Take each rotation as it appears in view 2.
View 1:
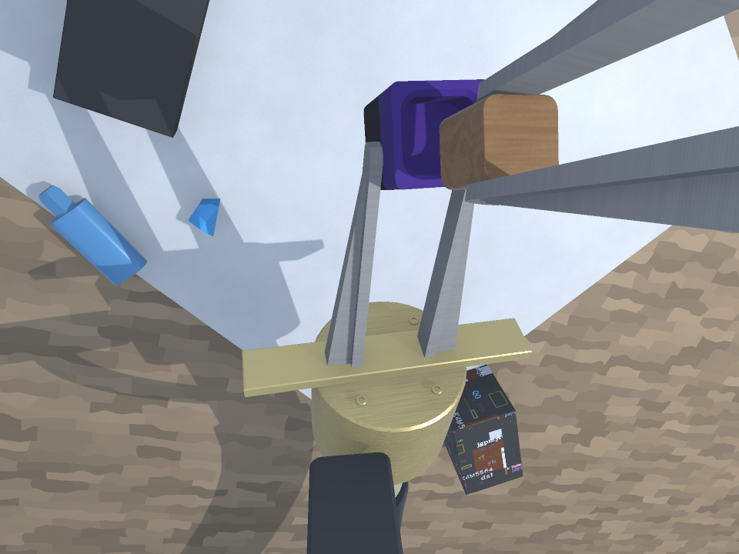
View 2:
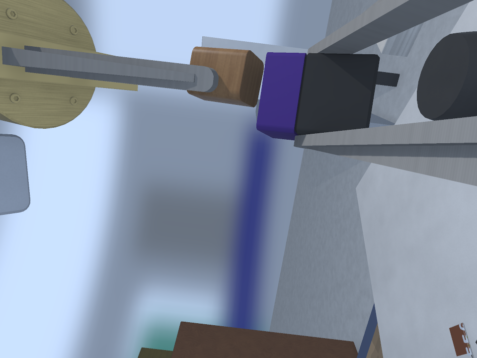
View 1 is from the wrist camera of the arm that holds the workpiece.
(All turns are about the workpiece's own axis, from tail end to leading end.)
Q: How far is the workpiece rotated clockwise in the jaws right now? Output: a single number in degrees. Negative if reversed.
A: 9.5
